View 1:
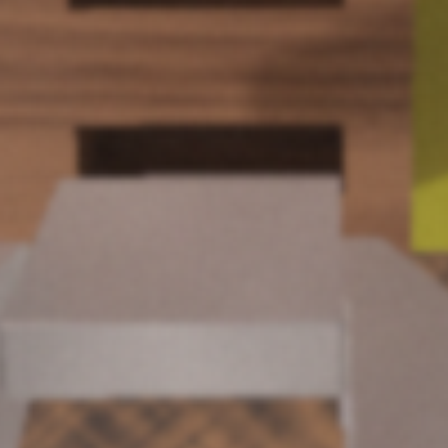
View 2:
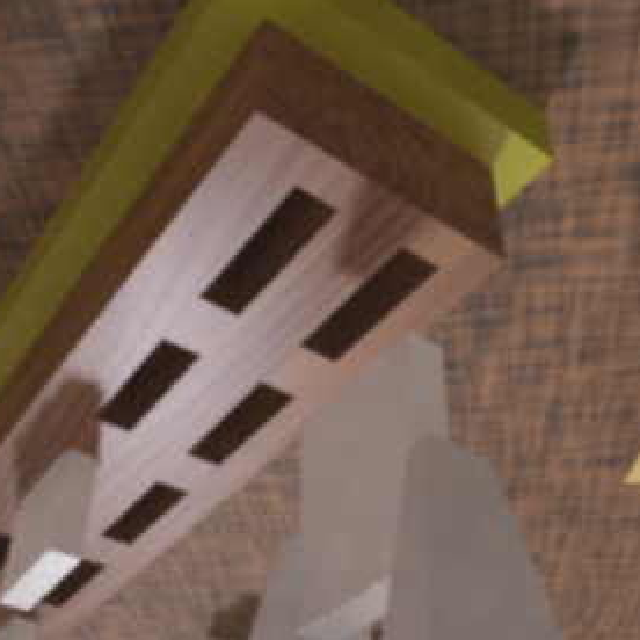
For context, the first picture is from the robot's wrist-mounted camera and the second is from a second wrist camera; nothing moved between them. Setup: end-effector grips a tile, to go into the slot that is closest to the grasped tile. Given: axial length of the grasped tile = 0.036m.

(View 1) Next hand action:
It's lined up and straight, so guide it straight in.
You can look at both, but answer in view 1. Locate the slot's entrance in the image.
[210, 159]
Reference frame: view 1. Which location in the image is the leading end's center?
[201, 208]
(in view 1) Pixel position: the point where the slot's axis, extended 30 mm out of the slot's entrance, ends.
[190, 262]
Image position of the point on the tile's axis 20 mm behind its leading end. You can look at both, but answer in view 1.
[186, 285]
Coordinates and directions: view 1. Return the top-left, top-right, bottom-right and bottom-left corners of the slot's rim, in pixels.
[74, 124], [344, 122], [344, 193], [78, 195]
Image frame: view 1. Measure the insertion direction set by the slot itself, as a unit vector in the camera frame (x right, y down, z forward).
[0.00, -0.37, 0.93]
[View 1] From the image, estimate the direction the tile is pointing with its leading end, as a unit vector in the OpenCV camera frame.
[0.00, -0.37, 0.93]
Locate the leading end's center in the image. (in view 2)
[368, 385]
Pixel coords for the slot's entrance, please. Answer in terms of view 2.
[366, 308]
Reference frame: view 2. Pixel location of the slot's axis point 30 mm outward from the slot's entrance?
[370, 465]
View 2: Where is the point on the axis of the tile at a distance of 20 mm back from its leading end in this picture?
[371, 498]
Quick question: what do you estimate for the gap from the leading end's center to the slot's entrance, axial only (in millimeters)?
15.6
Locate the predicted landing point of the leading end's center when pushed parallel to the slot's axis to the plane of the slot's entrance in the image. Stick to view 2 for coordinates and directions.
[366, 308]
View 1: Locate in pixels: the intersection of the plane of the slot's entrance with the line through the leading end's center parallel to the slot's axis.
[210, 159]
